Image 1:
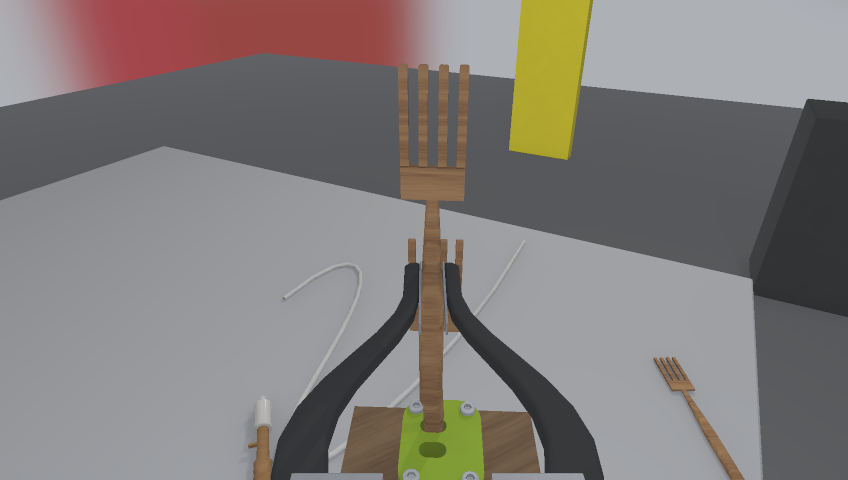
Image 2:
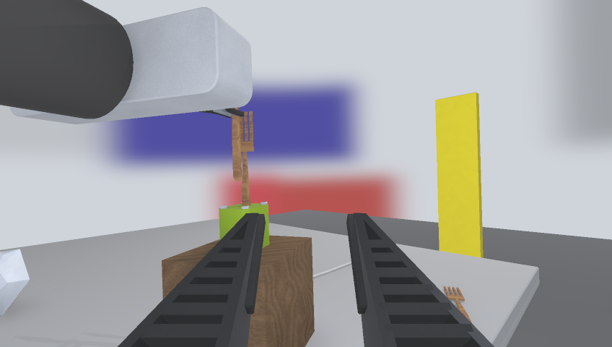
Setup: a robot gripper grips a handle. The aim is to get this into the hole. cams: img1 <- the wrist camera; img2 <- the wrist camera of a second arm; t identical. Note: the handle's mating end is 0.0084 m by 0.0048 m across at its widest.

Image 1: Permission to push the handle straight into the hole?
Yes. It's lined up and straight, so push it straight in.
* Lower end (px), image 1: [430, 407]
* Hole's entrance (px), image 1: [432, 449]
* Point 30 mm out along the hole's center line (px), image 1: [433, 394]
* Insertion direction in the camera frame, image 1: [0.00, 0.87, 0.48]
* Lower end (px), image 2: [237, 180]
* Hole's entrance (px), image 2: [239, 206]
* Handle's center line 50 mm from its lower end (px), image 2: [235, 126]
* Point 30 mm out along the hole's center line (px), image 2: [238, 173]
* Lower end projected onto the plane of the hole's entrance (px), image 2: [238, 206]
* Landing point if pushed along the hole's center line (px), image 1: [430, 449]
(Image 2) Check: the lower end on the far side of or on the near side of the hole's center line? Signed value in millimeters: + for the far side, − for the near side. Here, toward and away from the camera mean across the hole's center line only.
0.5
